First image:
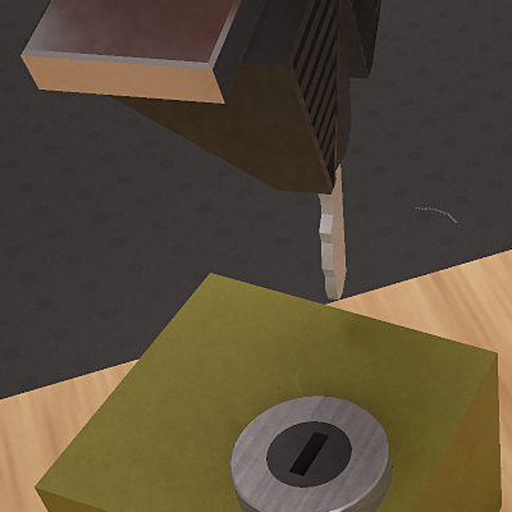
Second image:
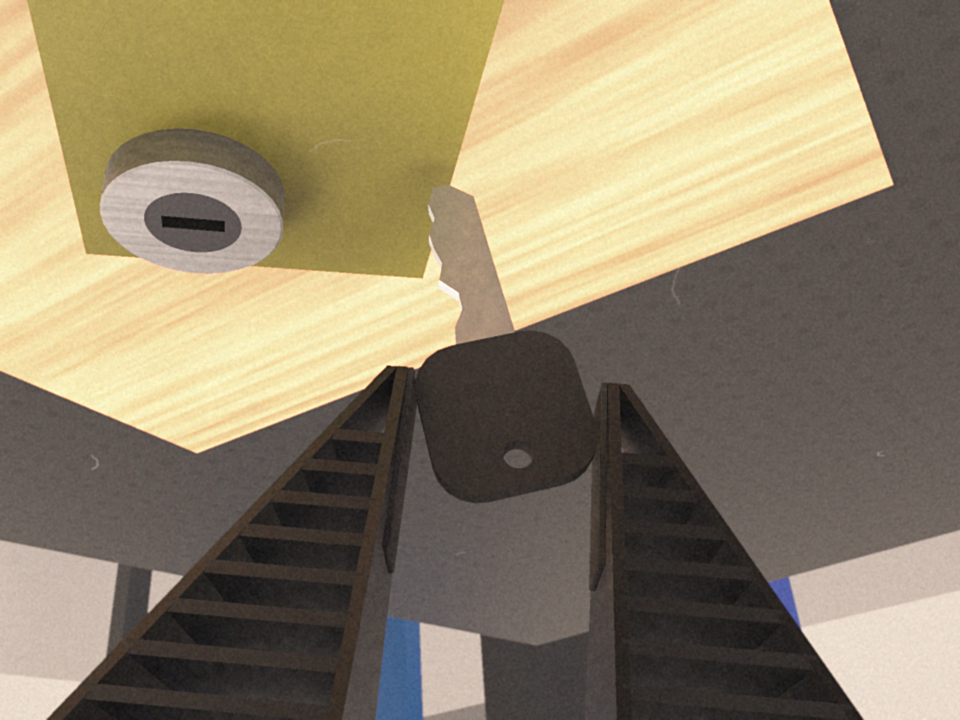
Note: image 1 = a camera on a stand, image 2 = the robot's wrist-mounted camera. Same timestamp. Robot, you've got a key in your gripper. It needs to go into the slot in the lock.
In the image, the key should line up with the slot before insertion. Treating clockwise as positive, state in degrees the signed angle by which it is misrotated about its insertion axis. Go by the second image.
-12°

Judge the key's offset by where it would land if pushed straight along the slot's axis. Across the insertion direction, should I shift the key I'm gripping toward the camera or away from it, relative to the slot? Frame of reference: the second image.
I should shift it away from the camera.

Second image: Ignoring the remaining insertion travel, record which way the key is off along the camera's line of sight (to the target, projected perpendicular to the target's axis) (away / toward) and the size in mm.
Toward, 12 mm

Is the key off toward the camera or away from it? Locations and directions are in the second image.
toward

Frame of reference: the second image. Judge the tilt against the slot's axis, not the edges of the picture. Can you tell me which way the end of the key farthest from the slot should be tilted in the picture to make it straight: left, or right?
Left

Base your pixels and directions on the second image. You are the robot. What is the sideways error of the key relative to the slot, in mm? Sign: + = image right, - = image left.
+38 mm

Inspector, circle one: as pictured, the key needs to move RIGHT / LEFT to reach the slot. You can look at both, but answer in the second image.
Left
